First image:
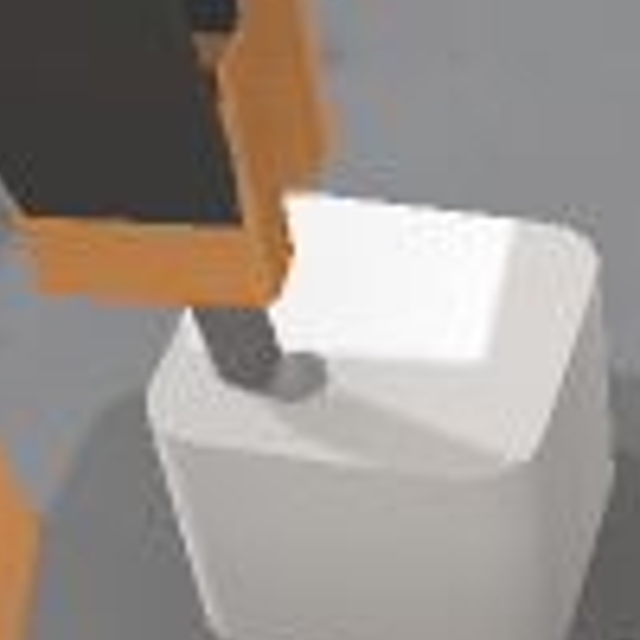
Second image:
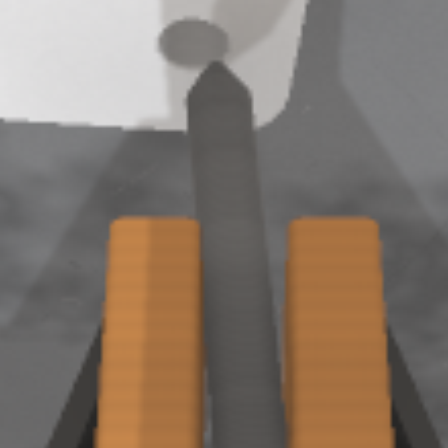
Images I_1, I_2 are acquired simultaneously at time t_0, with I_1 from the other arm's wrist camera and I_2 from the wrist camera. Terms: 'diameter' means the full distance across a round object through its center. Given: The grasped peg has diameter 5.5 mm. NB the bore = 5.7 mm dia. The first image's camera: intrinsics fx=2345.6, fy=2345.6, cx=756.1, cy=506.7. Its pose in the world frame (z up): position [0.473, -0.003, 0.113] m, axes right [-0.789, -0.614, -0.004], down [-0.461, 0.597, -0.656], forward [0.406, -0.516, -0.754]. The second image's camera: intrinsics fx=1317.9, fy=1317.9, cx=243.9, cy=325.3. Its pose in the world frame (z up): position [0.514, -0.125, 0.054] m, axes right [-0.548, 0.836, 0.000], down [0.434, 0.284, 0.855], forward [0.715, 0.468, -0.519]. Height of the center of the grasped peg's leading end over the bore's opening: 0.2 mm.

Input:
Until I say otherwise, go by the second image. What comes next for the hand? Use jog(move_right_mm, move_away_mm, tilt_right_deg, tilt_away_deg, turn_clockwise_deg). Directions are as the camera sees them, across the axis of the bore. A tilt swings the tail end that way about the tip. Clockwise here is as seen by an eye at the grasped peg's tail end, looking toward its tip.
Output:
jog(-1.9, -2.3, -5, -4, 0)
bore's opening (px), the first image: [293, 374]
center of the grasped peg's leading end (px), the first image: [259, 386]
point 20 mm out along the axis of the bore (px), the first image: [252, 186]
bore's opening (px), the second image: [193, 45]
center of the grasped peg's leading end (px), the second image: [215, 67]
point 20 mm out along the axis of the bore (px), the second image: [188, 245]
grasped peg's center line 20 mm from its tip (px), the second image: [234, 274]
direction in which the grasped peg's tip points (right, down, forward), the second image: [-0.08, -0.89, 0.45]
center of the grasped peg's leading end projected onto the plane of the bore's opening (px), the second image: [215, 65]
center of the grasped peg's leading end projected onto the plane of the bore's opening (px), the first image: [259, 388]
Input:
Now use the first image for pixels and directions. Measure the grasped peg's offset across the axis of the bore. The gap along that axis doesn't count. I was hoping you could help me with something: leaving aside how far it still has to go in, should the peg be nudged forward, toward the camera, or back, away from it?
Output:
back
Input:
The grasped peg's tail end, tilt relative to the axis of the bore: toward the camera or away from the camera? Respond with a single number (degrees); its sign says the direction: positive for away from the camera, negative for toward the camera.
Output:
-3
